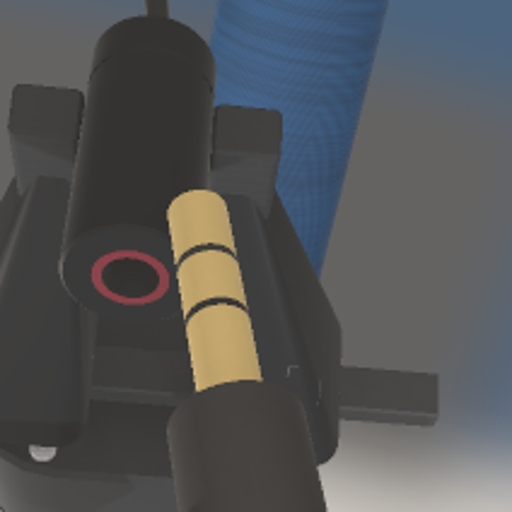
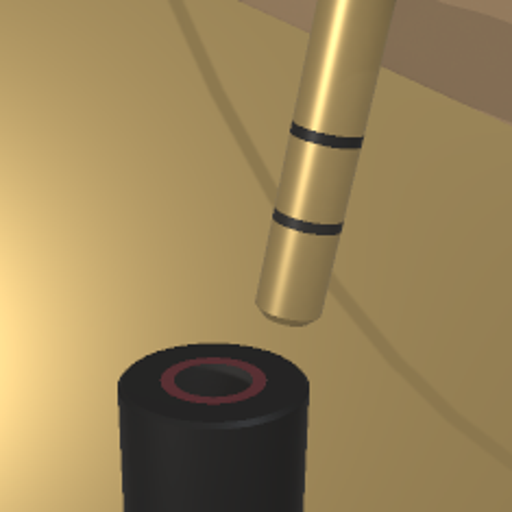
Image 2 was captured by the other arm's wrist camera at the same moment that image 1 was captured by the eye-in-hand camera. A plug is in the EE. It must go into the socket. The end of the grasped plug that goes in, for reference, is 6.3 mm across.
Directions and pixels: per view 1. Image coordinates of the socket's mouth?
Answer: (130, 278)

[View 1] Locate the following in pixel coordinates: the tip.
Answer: (196, 206)

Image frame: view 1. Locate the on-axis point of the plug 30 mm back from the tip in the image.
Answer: (236, 425)

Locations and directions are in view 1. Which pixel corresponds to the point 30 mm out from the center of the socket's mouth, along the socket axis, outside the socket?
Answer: (105, 494)

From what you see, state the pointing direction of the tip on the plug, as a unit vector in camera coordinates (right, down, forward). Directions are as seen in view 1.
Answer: [-0.17, -0.79, 0.58]

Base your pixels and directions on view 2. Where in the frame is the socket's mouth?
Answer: (213, 380)

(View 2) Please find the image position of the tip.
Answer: (286, 317)

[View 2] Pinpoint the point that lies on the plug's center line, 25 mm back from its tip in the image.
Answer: (348, 34)

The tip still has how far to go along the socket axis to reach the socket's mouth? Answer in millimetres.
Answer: 0.5 mm

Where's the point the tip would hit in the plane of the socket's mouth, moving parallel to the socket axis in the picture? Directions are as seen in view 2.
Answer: (286, 322)

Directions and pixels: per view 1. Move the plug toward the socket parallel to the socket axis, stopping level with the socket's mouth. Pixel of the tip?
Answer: (196, 203)

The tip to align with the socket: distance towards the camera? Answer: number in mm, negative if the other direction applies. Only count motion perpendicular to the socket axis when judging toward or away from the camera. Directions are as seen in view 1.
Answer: -12.8

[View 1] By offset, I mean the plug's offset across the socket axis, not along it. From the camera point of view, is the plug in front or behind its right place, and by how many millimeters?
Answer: In front, 12.8 mm

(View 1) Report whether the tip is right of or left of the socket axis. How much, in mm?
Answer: Right, 6.5 mm

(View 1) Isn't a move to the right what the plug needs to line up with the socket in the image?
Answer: No

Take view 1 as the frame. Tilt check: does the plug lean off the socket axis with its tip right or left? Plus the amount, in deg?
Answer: Left, 10°

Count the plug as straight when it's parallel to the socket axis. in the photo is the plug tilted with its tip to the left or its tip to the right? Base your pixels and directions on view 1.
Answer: left

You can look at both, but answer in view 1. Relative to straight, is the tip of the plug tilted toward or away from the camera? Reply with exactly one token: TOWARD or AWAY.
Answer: AWAY

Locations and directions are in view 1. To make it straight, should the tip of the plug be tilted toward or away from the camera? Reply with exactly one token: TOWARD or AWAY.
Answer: TOWARD

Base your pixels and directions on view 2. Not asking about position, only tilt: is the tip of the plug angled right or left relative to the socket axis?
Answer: Left

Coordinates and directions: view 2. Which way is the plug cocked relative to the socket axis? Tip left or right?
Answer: Left
